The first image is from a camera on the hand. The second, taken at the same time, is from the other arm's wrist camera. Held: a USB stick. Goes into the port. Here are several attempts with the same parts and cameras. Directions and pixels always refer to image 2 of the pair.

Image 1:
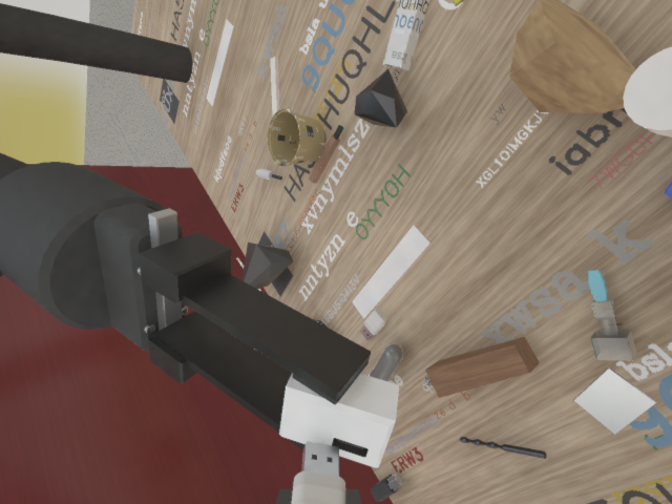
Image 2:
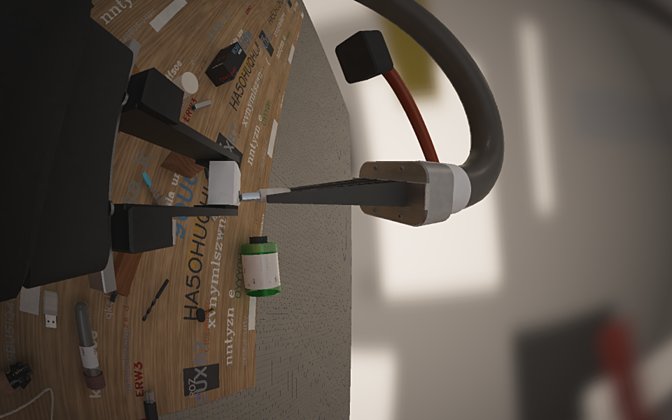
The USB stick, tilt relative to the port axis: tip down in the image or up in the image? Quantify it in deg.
4.1° down
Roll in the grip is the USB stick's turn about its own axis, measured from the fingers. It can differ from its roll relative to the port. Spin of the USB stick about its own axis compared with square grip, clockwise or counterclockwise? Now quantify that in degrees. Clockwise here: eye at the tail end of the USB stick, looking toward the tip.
13.9° clockwise
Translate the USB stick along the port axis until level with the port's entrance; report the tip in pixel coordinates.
x=238, y=197

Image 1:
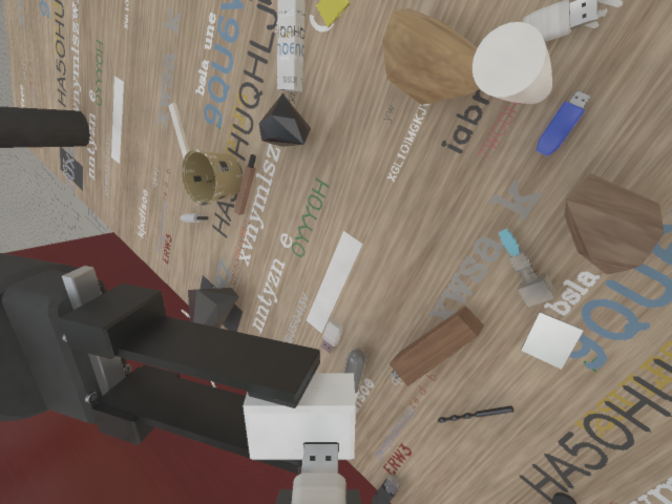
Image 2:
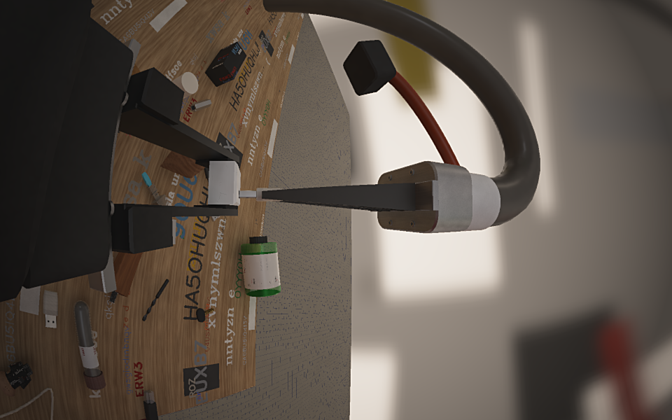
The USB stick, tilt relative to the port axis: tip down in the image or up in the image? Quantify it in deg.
0.0°
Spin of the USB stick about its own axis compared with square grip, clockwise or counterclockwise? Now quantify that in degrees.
0.0°
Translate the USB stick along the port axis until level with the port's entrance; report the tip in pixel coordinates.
x=239, y=194

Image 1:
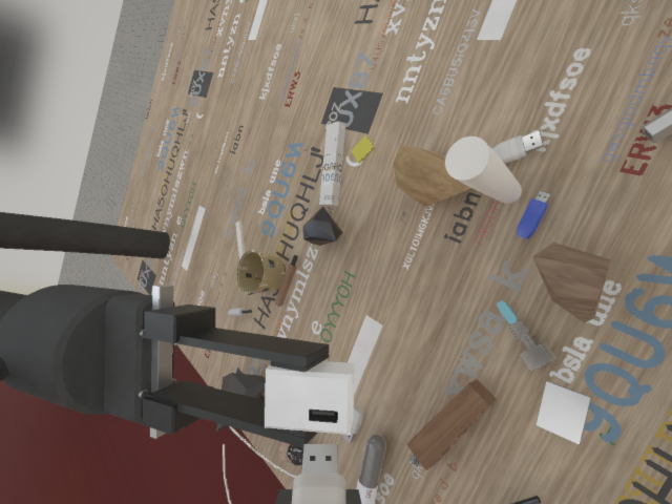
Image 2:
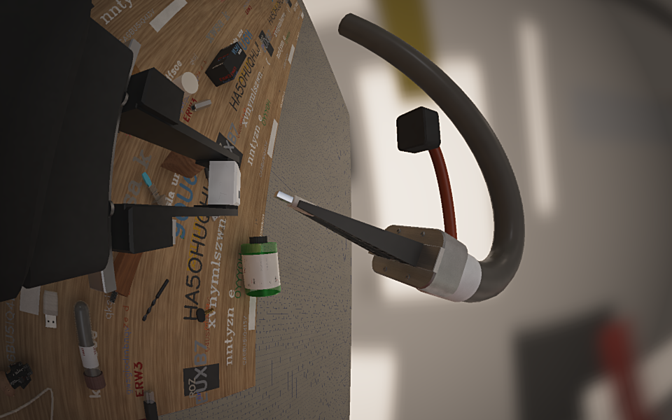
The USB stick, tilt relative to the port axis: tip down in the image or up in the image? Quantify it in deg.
23.3° up
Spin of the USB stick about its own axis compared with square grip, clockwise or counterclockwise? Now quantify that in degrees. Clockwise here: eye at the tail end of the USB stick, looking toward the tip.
0.0°
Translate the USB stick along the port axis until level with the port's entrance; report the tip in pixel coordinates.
x=239, y=193

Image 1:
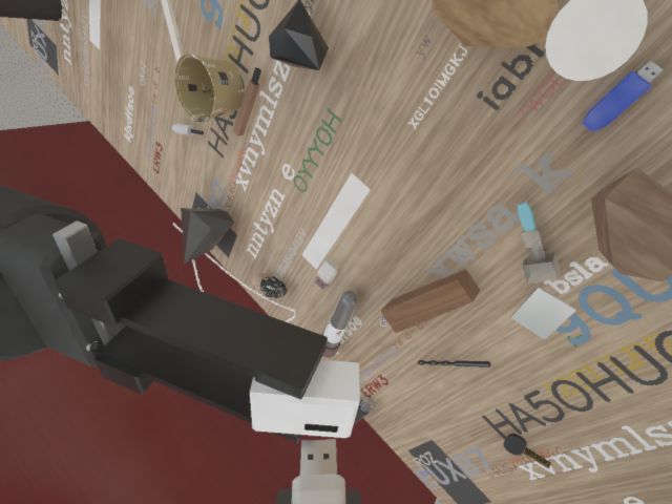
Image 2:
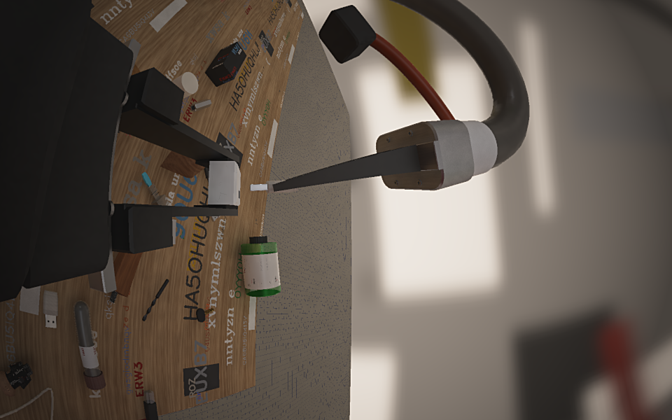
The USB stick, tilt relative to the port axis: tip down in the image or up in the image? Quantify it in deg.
3.1° down
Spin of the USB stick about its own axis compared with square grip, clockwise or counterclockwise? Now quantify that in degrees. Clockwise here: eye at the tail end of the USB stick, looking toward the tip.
0.2° counterclockwise
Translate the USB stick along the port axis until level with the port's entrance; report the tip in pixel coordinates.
x=239, y=187

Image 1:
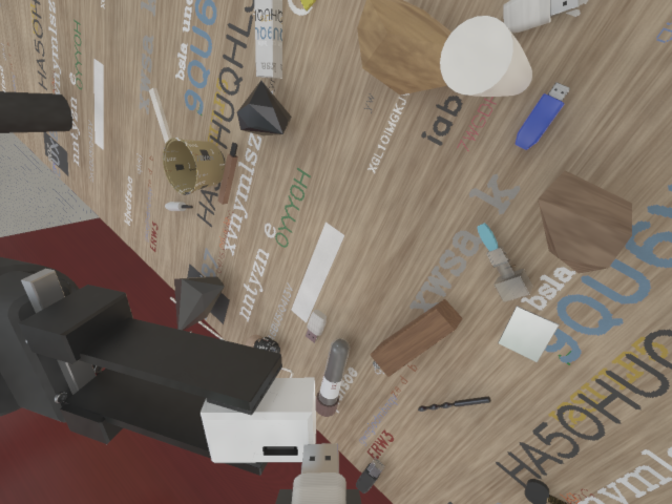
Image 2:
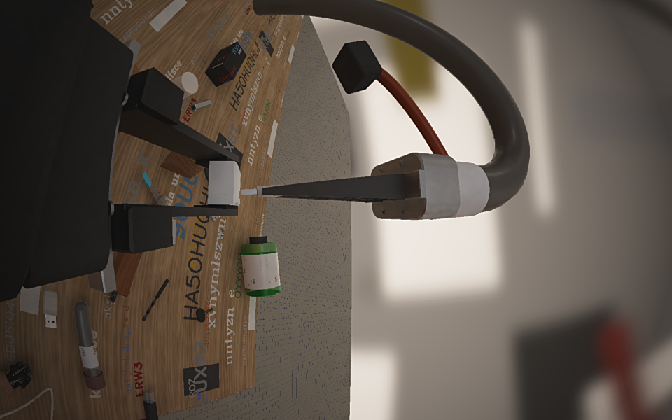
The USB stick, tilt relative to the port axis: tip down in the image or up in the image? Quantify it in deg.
3.0° down
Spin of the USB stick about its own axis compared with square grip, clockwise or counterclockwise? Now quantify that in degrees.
3.0° counterclockwise
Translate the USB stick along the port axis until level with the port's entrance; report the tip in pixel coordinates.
x=240, y=192

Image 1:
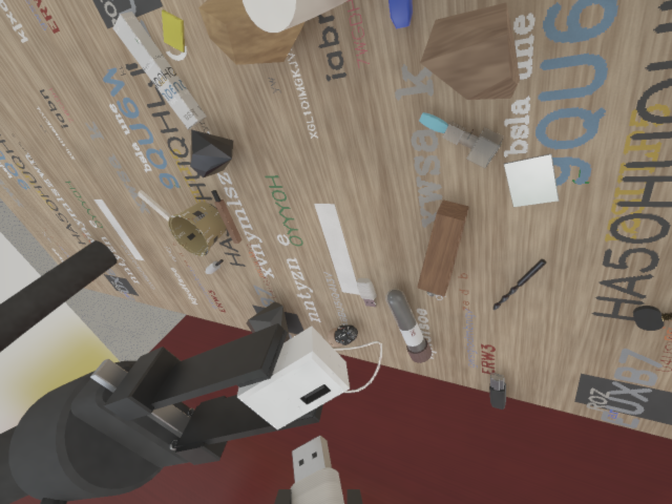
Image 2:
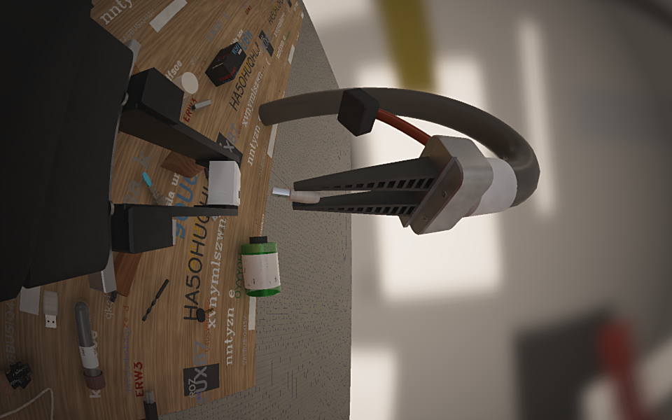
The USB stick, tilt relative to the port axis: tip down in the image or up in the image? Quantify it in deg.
6.9° up
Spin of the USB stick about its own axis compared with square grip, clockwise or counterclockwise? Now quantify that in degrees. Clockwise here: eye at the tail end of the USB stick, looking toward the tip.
30.8° counterclockwise
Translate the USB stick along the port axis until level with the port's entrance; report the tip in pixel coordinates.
x=239, y=191
